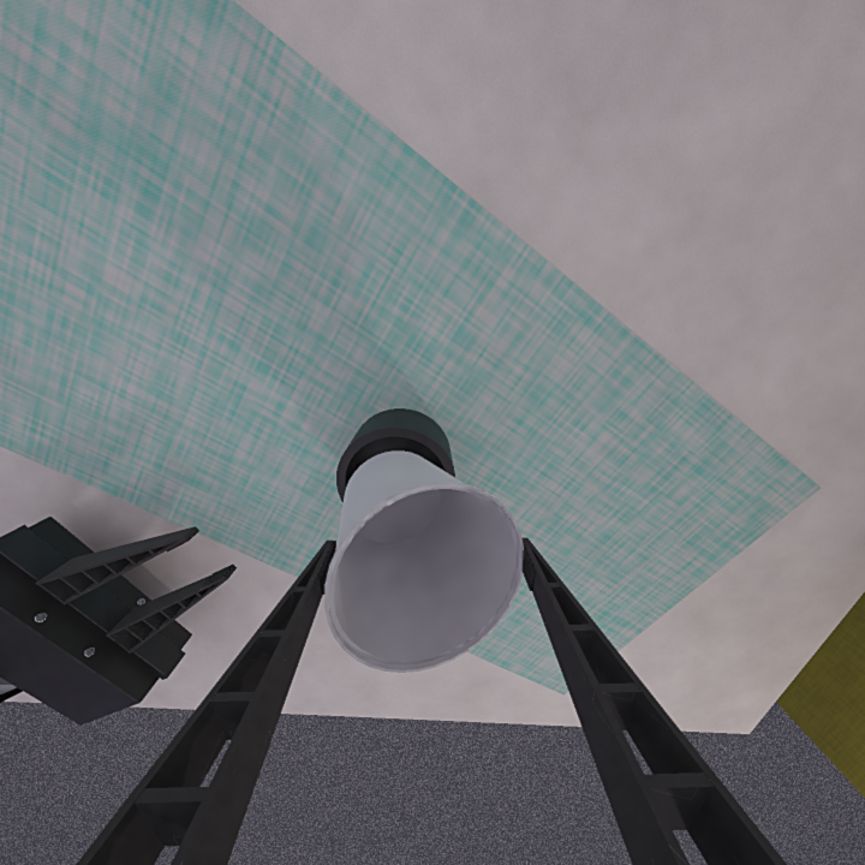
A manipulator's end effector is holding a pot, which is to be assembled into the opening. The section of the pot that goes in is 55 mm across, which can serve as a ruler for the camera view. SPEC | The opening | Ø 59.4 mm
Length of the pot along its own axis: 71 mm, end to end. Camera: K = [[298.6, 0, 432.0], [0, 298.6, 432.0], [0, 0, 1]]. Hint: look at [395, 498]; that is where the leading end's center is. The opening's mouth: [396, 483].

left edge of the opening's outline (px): [345, 475]
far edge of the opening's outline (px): [388, 525]
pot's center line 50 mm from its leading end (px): [418, 548]
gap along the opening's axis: 10.0 mm
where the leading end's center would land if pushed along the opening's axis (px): [396, 489]

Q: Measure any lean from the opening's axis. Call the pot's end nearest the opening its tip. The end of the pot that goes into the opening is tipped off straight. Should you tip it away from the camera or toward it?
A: toward

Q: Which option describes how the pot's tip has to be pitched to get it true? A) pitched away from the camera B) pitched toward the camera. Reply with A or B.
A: B

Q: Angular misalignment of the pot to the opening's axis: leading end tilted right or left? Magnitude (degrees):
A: left, 15°

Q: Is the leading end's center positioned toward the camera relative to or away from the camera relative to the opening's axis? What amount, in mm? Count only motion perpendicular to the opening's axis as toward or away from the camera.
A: away, 3.5 mm
